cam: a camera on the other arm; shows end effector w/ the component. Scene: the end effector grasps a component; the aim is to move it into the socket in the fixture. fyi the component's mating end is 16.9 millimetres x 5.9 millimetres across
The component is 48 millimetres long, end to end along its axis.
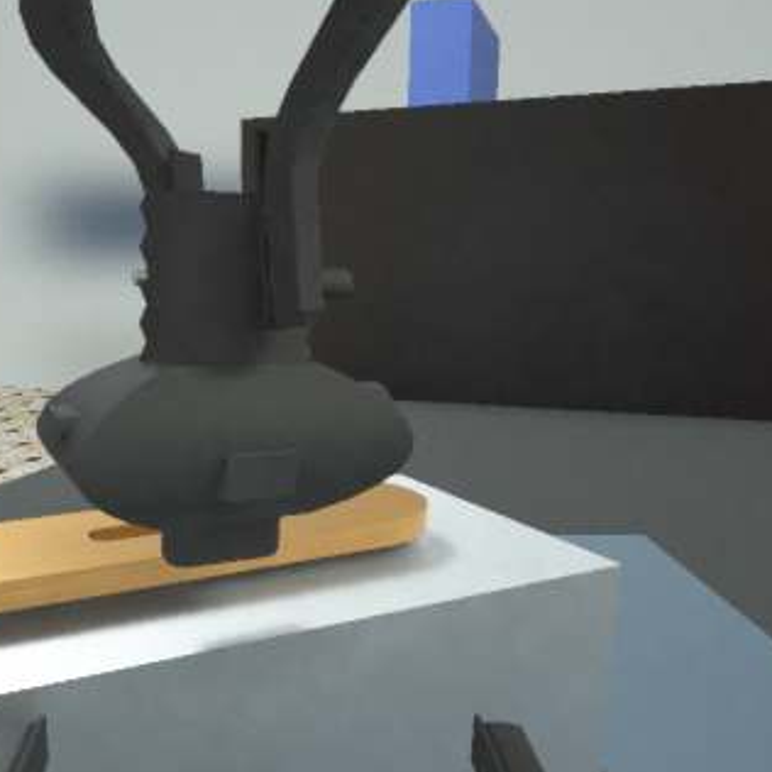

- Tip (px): [221, 555]
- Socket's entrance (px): [143, 529]
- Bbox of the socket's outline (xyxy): [88, 517, 197, 541]
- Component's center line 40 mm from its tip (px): [231, 261]
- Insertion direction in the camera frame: [0.01, 0.97, 0.23]
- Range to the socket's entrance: 14.0 cm
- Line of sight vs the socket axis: 72 degrees
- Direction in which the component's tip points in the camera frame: [-0.05, 0.96, 0.27]
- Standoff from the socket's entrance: 2.2 mm
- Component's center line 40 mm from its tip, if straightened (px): [214, 260]
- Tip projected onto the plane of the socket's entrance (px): [221, 569]
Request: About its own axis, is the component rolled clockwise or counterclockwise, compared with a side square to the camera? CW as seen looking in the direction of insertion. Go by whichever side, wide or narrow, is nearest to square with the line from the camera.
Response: Counterclockwise
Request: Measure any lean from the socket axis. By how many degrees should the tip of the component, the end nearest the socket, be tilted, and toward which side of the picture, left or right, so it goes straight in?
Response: 3° to the right
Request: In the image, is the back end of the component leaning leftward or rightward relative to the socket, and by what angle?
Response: Rightward, 3°
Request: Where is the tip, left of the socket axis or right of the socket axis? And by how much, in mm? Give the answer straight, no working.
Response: Right, 11.3 mm
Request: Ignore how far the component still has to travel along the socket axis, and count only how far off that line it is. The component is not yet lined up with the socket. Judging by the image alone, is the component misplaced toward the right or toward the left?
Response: Toward the right
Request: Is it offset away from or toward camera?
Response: Toward
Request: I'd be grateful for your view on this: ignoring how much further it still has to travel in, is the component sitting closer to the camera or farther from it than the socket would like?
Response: closer
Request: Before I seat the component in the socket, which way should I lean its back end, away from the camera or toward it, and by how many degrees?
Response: Away from the camera, by 2 degrees.
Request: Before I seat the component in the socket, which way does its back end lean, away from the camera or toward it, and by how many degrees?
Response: Toward the camera, by 2 degrees.
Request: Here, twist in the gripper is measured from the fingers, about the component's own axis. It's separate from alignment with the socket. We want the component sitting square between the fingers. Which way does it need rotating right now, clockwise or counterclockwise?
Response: It needs rotating counterclockwise, by 30°.
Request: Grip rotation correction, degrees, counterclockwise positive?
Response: +30°
